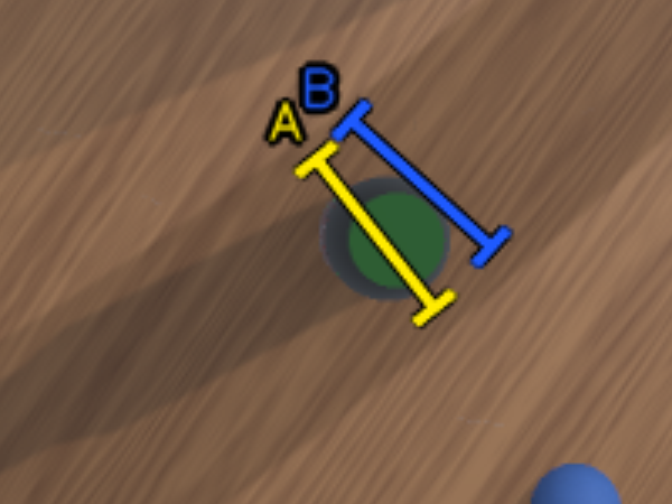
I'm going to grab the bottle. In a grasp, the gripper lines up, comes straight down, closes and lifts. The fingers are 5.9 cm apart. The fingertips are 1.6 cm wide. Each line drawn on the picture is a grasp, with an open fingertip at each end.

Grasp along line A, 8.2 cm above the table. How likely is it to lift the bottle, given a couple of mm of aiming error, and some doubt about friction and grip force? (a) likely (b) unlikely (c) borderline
a
